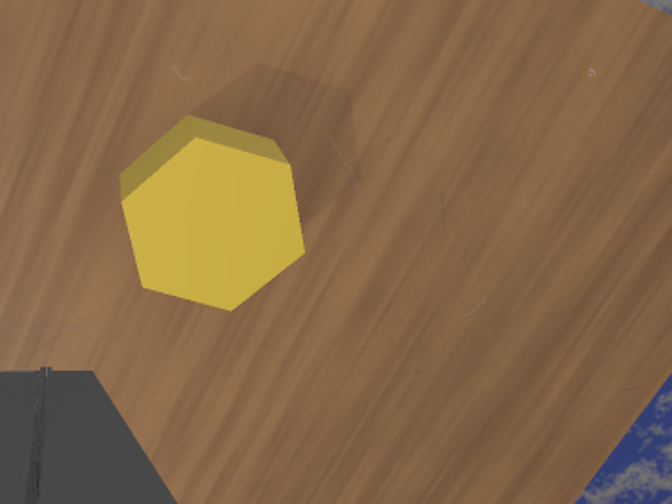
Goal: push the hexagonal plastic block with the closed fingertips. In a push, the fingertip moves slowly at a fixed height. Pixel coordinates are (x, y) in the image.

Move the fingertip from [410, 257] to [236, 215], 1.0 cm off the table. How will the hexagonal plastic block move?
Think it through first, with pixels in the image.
In the image, it goes mostly left.
The center of mass is at [209, 212].
The push's line passes through the center of mass.
Pushing left, through the center of mass, slides it with almost no turn.
Answer: It slides along with almost no turn.
